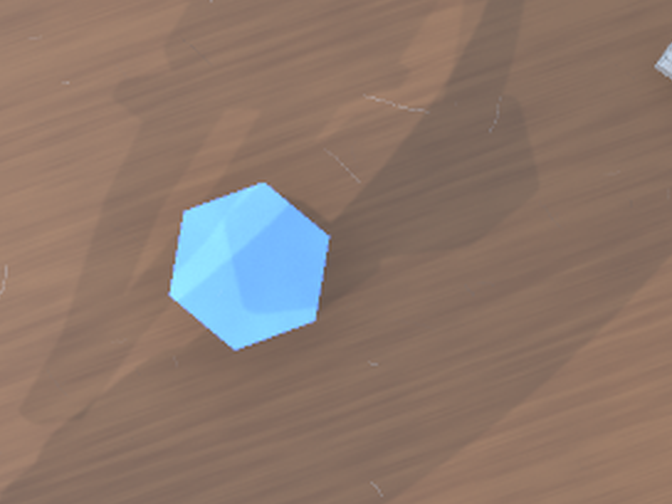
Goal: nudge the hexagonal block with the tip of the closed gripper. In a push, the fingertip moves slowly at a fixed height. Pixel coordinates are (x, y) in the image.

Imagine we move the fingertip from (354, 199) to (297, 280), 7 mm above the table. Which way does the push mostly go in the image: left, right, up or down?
down

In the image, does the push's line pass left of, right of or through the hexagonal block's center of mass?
Right of it

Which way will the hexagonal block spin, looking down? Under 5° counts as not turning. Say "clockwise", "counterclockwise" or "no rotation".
clockwise
